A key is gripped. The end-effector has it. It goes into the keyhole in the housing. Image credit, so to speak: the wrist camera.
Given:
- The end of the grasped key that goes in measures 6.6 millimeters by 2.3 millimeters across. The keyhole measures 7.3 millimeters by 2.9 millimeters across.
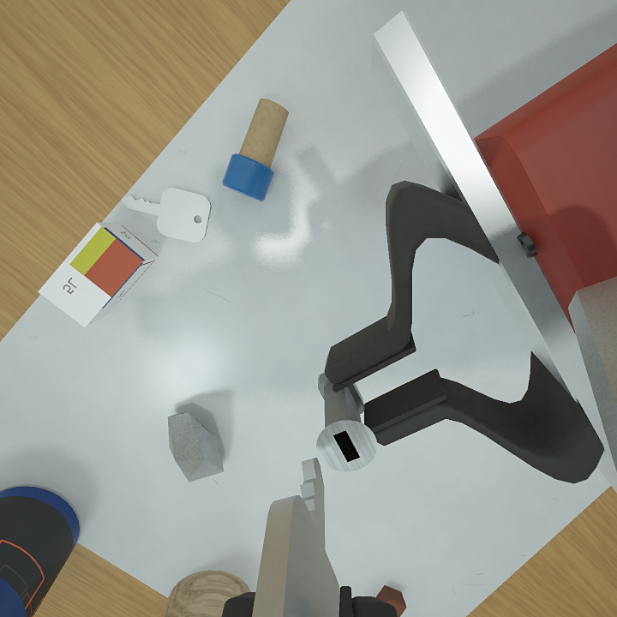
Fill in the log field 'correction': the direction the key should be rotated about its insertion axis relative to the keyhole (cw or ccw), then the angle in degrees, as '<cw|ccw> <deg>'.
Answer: ccw 8
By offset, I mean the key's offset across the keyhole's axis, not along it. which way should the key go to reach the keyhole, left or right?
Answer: right
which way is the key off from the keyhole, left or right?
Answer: left
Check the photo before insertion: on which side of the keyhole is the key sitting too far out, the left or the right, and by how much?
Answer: The left, 6.9 mm
